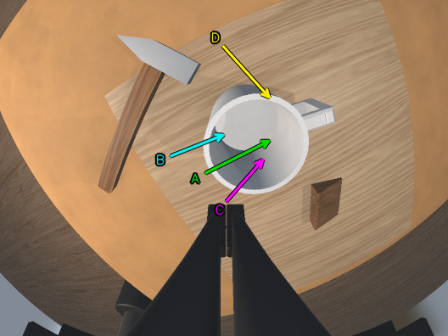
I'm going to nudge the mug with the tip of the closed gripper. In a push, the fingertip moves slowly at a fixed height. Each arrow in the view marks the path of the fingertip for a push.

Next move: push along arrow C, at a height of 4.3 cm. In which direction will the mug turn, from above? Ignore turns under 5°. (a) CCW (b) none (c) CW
a
